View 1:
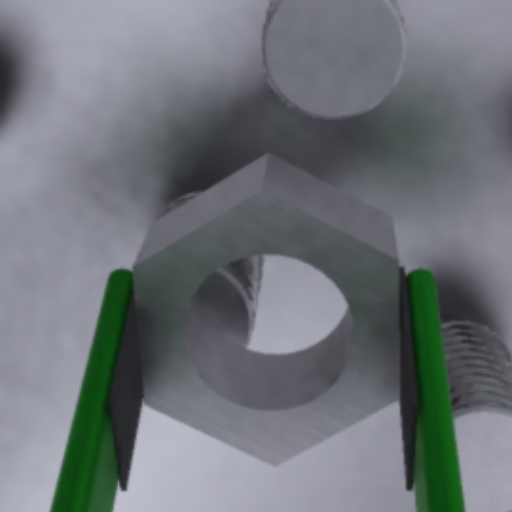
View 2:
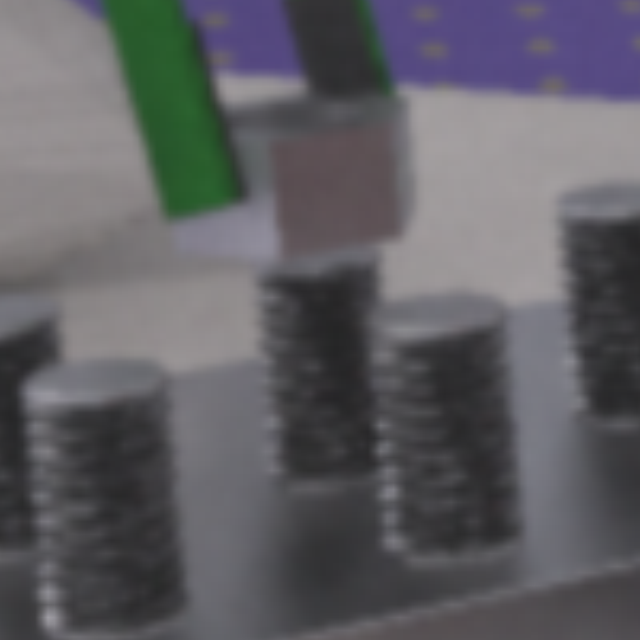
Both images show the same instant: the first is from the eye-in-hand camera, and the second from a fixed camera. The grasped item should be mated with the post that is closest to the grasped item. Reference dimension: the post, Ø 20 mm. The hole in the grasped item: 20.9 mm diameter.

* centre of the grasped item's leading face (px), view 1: (274, 284)
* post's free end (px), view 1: (186, 322)
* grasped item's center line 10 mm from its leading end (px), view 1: (271, 312)
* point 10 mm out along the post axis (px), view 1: (178, 350)
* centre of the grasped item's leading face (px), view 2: (298, 232)
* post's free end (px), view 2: (315, 251)
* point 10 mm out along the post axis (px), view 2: (310, 185)
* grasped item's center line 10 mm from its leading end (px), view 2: (292, 164)
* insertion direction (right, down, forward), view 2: [0.07, 0.99, 0.13]
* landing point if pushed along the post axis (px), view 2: (302, 277)
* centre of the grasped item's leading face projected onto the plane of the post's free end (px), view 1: (276, 267)
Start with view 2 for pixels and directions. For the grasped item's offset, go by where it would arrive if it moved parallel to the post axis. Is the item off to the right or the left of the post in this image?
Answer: The left
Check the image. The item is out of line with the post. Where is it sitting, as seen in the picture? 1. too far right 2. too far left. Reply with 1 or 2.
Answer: 2
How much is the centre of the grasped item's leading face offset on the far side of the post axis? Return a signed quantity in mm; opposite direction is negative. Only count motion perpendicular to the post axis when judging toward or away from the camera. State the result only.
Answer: -15.4
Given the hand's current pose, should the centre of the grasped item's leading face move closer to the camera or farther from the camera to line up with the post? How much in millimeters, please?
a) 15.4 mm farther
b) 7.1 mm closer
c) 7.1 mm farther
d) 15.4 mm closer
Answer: a
